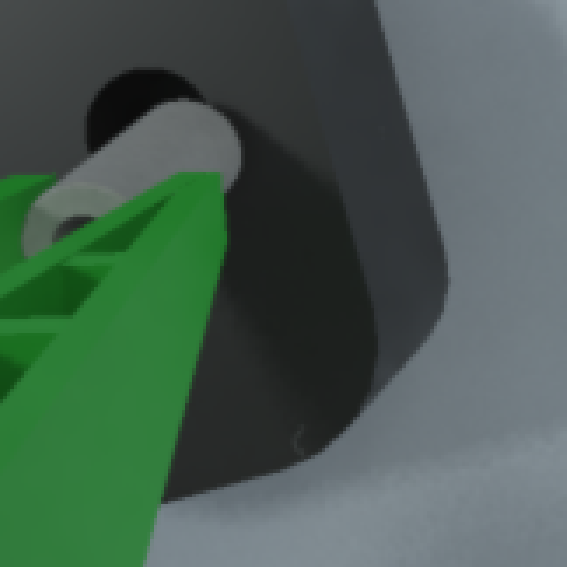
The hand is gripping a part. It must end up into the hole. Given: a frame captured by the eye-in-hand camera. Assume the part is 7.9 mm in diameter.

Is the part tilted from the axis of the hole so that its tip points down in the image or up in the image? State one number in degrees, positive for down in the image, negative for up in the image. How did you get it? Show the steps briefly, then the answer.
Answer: Tip at (187, 152)
10 mm back along its center line: (144, 191)
If it were straight, that would be at (146, 159)
The difference has a component of 31.5 px down in the image
At about 14.74 px/mm, that's 31.5 / 14.74 = 2.1 mm
Its rear end leans asin(2.1 / 10) = 12° that way, so its tip points up in the image
Final answer: -12
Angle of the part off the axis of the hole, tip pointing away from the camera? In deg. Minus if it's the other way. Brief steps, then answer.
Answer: Tip at (187, 152)
10 mm back along its center line: (144, 191)
If it were straight, that would be at (146, 159)
The difference has a component of 7.8 px away from the camera
At about 14.97 px/mm, that's 7.8 / 14.97 = 0.5 mm
Its rear end leans asin(0.5 / 10) = 3° that way, so its tip points toward the camera
Final answer: -3
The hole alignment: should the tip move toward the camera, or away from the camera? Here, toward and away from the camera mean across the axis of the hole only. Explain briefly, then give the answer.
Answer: Tip at (187, 152), hole at (149, 130)
Gap along the axis ≈ 2.0 mm
Pushed straight in, it lands at (194, 151)
Its miss has a component of 41.5 px toward the camera
Scale that way ≈ 13.59 px/mm
Offset = 41.5 / 13.59 = 3.1 mm
Final answer: away
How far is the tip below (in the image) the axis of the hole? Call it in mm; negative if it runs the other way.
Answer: +2.0
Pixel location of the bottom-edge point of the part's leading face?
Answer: (198, 203)
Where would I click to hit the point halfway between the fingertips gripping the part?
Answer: (121, 208)
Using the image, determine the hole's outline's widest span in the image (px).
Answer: 129
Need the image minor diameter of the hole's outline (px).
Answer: 126
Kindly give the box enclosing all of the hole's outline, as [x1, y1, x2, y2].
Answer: [85, 67, 213, 193]
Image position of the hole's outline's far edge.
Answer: (85, 139)
